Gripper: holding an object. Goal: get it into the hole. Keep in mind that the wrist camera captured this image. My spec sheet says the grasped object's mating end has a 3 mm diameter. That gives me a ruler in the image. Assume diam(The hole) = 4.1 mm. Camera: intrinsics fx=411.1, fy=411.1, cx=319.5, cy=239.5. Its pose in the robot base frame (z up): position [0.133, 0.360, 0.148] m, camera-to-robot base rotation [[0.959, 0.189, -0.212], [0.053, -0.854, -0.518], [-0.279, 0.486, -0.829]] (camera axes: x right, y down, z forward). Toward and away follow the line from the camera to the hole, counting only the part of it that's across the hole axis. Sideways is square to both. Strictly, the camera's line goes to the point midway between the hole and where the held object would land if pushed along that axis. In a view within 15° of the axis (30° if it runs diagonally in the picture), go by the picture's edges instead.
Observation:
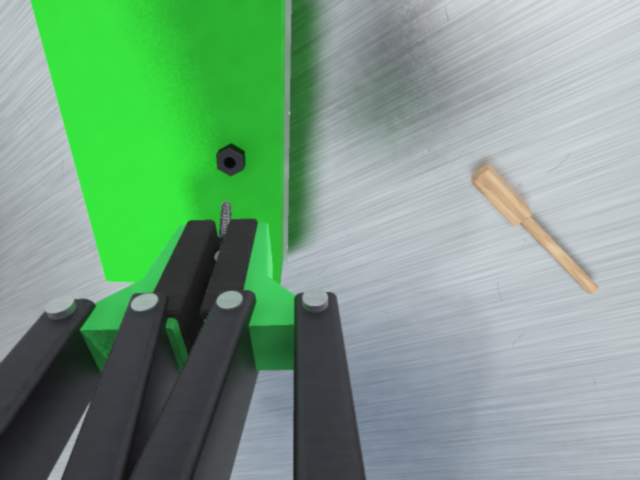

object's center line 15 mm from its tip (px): (224, 231)
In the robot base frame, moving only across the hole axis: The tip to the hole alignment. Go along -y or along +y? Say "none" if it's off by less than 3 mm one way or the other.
+y
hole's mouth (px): (229, 162)
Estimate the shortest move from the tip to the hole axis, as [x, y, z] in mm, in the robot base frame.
[-2.8, 4.2, 0.8]
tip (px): (226, 205)
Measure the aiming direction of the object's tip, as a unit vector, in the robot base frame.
[-0.43, 0.00, -0.90]
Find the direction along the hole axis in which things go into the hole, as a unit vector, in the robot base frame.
[-0.29, 0.00, -0.96]
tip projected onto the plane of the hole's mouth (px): (239, 175)
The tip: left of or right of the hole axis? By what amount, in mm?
right, 4.4 mm
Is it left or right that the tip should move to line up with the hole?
left
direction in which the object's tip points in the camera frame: [-0.16, -0.52, 0.84]
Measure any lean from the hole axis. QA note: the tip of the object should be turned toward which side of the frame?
Right
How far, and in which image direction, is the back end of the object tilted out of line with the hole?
8° to the right
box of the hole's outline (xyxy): [223, 156, 235, 168]
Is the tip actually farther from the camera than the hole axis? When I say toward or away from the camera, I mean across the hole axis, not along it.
yes
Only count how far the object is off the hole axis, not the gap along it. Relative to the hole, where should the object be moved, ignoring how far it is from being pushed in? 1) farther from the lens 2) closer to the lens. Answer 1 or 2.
2
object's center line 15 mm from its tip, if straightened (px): (215, 231)
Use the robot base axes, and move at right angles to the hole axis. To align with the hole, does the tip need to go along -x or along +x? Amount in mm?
-x, 2.8 mm
